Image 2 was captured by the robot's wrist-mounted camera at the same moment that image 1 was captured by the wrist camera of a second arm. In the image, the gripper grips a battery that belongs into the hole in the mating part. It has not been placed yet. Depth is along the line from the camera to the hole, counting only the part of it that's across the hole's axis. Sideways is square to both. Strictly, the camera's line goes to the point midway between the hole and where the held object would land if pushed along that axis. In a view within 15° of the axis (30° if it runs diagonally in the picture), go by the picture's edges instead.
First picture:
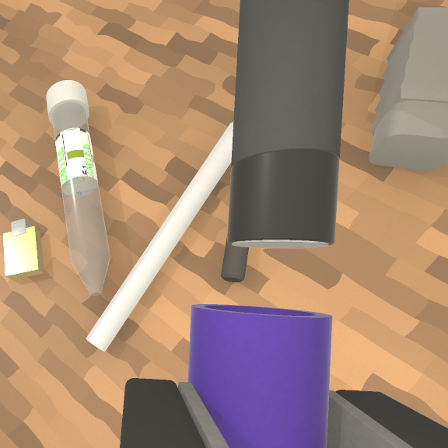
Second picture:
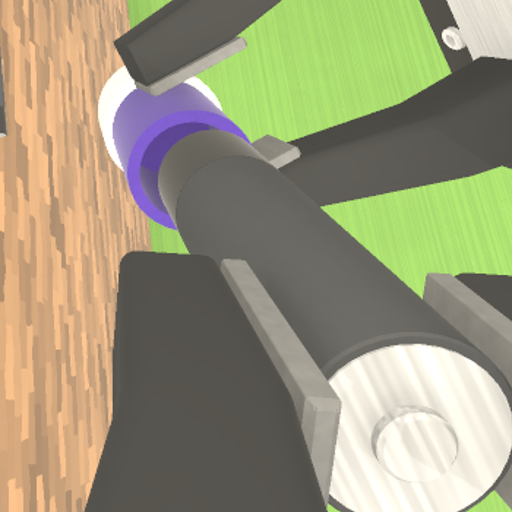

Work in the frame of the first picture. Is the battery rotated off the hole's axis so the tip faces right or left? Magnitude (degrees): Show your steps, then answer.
Tip at (277, 245)
30 mm back along its center line: (288, 47)
If it were straight, that would be at (285, 49)
The difference has a component of 2.6 px right
At about 7.76 px/mm, that's 2.6 / 7.76 = 0.3 mm
Its back end leans asin(0.3 / 30) = 1° that way, so its tip points left
Final answer: Left, 1°

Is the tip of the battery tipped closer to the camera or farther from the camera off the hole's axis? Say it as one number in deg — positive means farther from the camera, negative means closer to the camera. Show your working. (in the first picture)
Tip at (277, 245)
30 mm back along its center line: (288, 47)
If it were straight, that would be at (285, 49)
The difference has a component of 1.6 px closer to the camera
At about 3.85 px/mm, that's 1.6 / 3.85 = 0.4 mm
Its back end leans asin(0.4 / 30) = 1° that way, so its tip points farther from the camera
Final answer: 1

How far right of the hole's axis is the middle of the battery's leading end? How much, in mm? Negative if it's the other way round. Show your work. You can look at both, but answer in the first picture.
Tip at (277, 245), hole at (256, 309)
Gap along the axis ≈ 10.1 mm
Pushed straight in, it lands at (274, 311)
Its miss has a component of 18.2 px right
Scale that way ≈ 7.29 px/mm
Offset = 18.2 / 7.29 = 2.5 mm
Final answer: 2.5

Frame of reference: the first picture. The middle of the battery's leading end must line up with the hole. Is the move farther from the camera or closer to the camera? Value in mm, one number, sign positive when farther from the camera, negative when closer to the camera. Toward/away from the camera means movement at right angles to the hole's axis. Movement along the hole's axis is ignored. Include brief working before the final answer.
The first picture: tip at (277, 245), hole at (256, 309)
The second picture: tip at (209, 179), hole at (191, 171)
Let g be the gap along the axis, d the offset away from the first picture's camera, and s the offset to the right in the first picture
s ≈ 2.5 mm
In the first picture it looks 10.1 mm out along the axis: 1.0 g + 0.06 d = 10.1
In the second picture it looks 1.5 mm across the axis (right is positive): -0.86 d + 0.51 s = 1.5
Solving: g = 10.1 mm, d = -0.3 mm
Final answer: 0.3
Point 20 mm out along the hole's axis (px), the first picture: (261, 182)
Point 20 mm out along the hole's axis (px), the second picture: (226, 225)
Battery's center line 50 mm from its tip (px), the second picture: (408, 436)
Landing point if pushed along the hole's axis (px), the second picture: (193, 156)
